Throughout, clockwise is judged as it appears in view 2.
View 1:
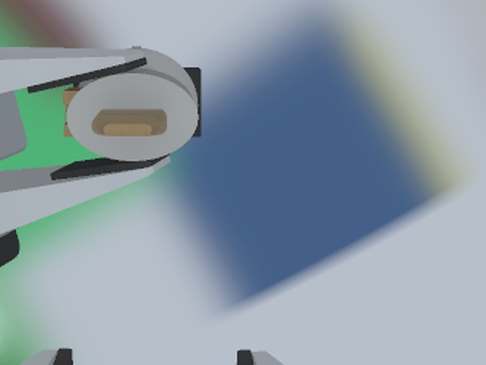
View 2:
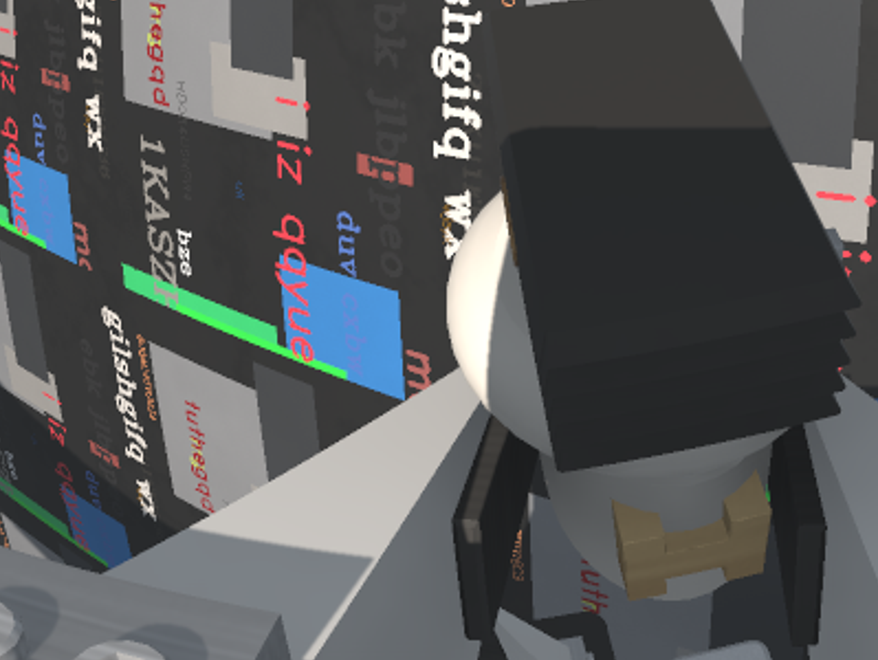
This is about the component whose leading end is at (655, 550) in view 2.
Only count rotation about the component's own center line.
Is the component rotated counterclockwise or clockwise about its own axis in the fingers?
Counterclockwise
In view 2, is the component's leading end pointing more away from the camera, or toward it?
Away
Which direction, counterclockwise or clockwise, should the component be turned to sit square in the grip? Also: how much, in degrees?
14° clockwise
